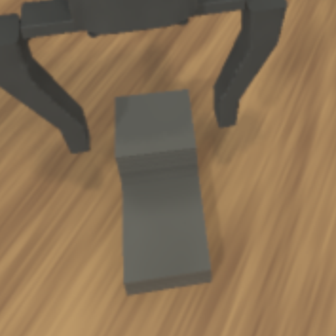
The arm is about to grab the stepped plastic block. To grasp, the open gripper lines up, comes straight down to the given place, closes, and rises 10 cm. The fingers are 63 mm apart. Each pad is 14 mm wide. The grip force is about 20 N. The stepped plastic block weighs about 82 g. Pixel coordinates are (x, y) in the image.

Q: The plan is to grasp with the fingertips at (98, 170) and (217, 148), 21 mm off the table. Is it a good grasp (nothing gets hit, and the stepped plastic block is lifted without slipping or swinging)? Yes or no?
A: Yes
